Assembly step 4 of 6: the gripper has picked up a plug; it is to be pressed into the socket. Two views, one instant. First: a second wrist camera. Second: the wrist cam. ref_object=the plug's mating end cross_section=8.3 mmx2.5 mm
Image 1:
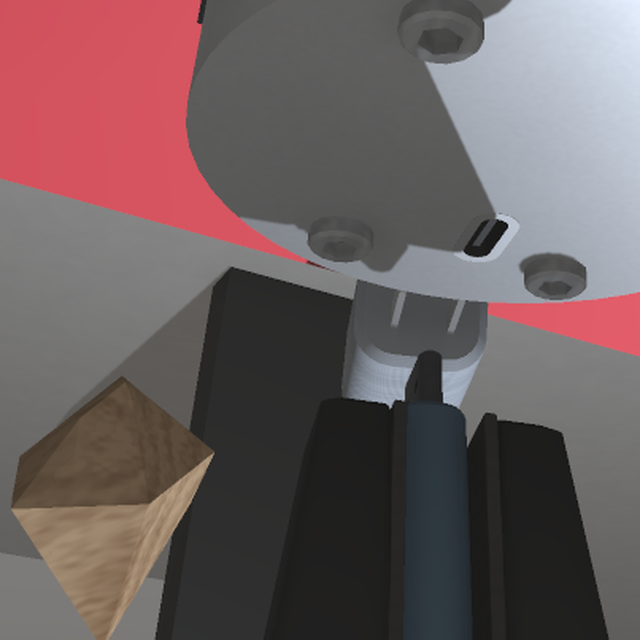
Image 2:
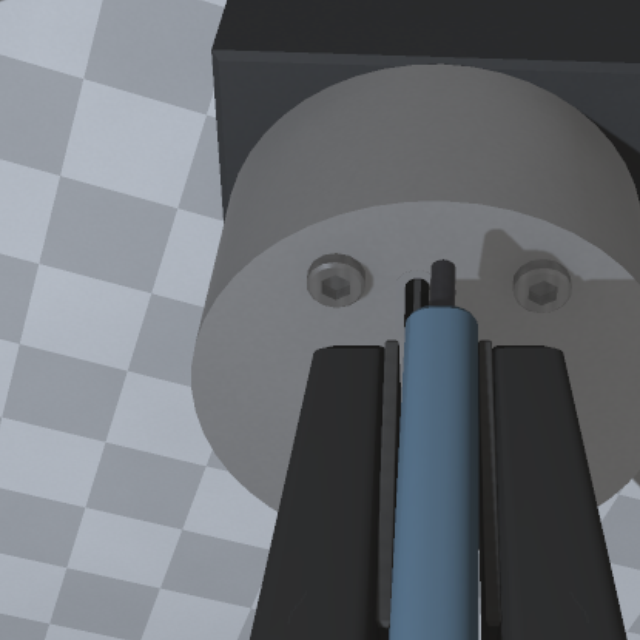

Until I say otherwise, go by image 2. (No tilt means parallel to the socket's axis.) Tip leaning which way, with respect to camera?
Toward the camera.
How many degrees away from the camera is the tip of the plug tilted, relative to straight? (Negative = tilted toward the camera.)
-11°
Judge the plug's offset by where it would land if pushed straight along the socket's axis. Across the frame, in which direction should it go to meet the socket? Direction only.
left
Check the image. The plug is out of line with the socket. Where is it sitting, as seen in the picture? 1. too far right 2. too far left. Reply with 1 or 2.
1
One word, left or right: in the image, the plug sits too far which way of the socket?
right
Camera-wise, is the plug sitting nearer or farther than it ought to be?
nearer
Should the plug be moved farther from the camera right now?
Yes
